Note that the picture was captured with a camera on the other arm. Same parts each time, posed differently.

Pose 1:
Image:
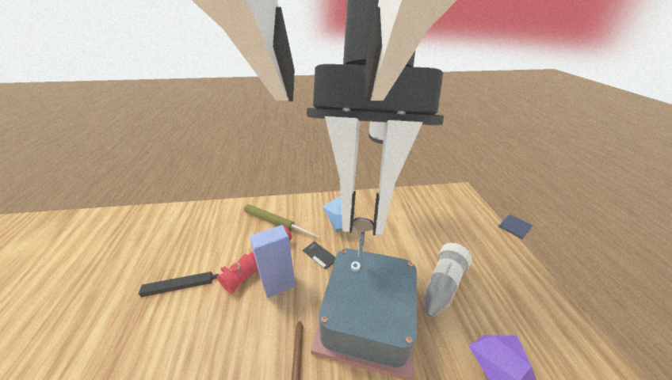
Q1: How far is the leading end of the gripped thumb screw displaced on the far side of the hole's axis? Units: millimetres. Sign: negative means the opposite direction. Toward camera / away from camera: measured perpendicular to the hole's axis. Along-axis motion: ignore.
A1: 1
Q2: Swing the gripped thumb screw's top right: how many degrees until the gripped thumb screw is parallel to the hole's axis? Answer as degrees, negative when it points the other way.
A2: 0.0
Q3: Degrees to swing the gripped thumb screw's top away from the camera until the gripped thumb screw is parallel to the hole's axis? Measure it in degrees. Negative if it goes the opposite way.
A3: 0.0
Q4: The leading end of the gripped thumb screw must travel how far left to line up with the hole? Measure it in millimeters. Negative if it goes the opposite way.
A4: 3
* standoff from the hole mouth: 12 mm

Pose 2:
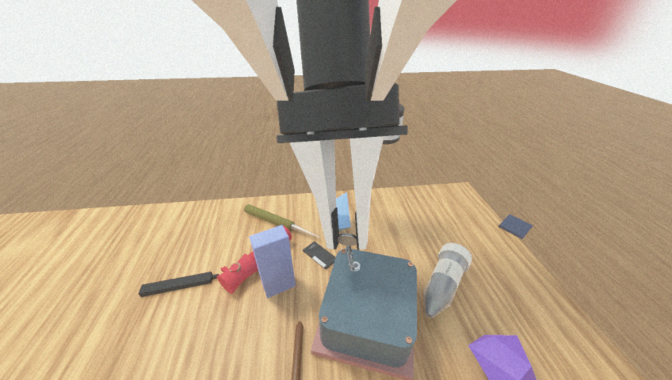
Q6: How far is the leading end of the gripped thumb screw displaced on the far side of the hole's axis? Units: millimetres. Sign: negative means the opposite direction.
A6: -6
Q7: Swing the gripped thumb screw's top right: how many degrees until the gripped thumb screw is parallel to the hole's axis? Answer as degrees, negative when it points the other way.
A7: 8.5
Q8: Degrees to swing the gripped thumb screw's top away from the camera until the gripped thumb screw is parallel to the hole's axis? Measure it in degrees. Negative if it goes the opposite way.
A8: -0.1
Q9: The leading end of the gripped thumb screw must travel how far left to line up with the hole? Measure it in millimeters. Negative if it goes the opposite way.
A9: -2
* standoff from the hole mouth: 1 mm

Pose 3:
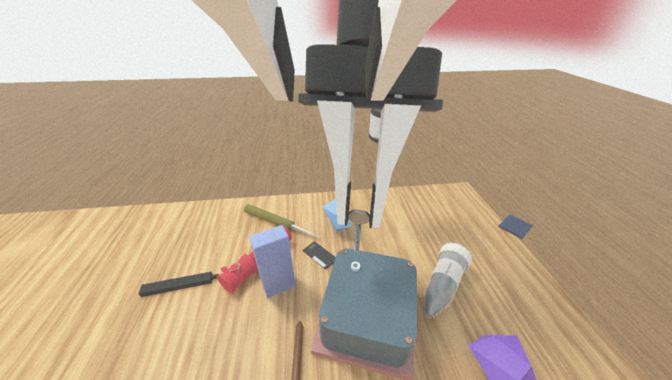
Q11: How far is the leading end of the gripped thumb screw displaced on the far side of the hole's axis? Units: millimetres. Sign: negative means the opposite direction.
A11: -3
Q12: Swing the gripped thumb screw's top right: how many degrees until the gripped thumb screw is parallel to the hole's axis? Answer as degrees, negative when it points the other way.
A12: 0.0
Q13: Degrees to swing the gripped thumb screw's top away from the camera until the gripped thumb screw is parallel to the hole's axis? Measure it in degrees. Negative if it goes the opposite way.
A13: 0.0
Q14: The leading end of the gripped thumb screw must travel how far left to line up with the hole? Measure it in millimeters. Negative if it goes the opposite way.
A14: 0
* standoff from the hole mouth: 23 mm

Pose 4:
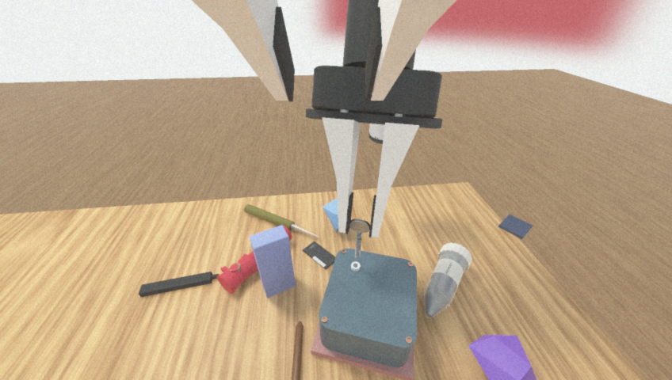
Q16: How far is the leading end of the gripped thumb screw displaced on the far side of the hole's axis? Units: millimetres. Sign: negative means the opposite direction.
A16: 0
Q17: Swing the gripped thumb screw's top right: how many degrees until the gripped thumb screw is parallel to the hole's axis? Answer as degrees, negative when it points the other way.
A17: 0.5
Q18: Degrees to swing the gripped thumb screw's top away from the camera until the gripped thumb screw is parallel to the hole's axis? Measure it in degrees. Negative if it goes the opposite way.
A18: 0.2
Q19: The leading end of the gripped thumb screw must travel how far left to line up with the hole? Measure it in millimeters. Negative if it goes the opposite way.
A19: 1
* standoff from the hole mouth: 11 mm
